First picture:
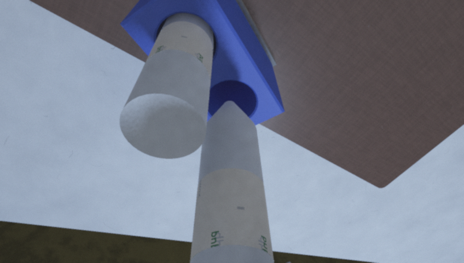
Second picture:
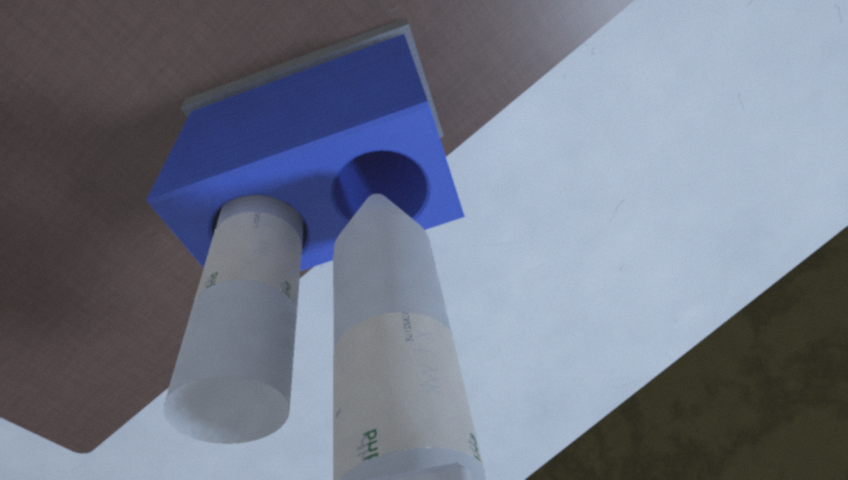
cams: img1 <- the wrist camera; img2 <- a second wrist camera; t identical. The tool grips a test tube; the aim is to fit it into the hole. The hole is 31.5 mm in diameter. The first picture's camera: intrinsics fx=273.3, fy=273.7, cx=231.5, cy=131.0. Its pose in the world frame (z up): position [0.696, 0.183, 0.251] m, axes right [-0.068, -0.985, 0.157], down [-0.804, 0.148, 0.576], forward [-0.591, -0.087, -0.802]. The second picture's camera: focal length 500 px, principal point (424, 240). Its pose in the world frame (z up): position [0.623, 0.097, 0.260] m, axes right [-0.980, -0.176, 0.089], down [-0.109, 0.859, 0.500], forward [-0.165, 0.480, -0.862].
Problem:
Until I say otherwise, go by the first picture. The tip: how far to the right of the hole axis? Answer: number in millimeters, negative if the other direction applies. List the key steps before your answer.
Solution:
Tip at (229, 105), hole at (230, 103)
Gap along the axis ≈ 4.4 mm
Pushed straight in, it lands at (229, 101)
Its miss has a component of 1.4 px left
Scale that way ≈ 1.64 px/mm
Offset = 1.4 / 1.64 = 0.9 mm
=> -0.9
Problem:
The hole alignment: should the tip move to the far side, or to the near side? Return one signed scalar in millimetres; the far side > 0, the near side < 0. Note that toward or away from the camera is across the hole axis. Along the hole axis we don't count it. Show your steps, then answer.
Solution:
The first picture: tip at (229, 105), hole at (230, 103)
The second picture: tip at (376, 202), hole at (381, 193)
Let g be the gap along the axis, d the offset away from the first picture's camera, and s the offset to the right in the first picture
s ≈ -0.8 mm
In the first picture it looks 1.1 mm out along the axis: 0.57 g + 0.82 d = 1.1
In the second picture it looks -1.9 mm across the axis (right is positive): 0.95 d + 0.3 s = -1.9
Solving: g = 4.4 mm, d = -1.7 mm
=> +1.7
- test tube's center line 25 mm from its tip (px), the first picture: (230, 133)
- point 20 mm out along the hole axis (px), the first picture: (231, 124)
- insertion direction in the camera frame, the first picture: [-0.02, -0.65, 0.76]
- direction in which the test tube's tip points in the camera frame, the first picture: [-0.02, -0.65, 0.76]
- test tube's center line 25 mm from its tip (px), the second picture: (382, 251)
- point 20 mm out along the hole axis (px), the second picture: (386, 230)
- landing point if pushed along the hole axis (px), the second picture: (375, 195)
